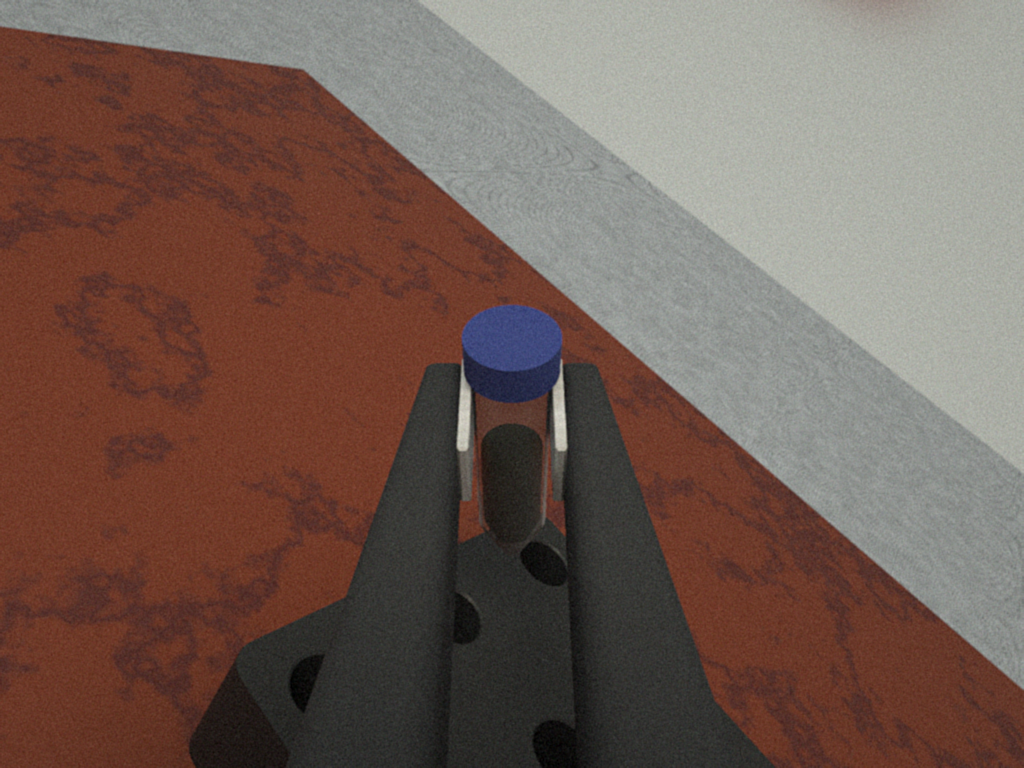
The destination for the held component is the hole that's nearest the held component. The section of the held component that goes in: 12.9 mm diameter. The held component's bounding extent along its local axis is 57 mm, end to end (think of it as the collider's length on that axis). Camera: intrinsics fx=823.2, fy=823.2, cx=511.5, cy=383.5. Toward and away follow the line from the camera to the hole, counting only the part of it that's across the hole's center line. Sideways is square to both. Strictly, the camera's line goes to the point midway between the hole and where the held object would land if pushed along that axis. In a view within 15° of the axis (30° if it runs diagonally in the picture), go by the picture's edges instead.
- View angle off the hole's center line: 46°
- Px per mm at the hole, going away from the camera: 3.4
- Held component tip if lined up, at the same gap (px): [503, 549]
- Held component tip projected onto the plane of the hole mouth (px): [462, 614]
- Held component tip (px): [511, 549]
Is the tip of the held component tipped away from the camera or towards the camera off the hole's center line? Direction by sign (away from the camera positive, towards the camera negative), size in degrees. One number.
23
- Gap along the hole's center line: 22.2 mm
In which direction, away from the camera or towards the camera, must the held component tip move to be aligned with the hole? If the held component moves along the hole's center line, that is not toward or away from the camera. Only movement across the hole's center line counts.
Towards
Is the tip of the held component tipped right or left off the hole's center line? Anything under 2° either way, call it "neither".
Right
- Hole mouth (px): [453, 614]
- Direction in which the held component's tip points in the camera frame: [0.00, 0.72, 0.70]
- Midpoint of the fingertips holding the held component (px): [512, 384]
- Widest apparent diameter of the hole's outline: 64 px
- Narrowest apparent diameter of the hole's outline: 46 px
